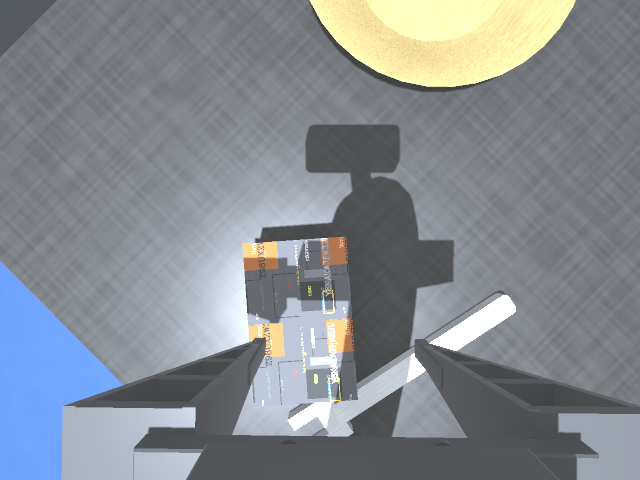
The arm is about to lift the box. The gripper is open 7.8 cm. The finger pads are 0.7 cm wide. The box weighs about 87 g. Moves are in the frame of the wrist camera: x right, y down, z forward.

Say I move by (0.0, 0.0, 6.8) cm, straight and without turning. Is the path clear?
No.

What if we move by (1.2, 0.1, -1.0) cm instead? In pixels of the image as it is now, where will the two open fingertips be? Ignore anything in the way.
(286, 355) and (445, 356)

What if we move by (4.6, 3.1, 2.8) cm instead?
(348, 380) and (474, 382)
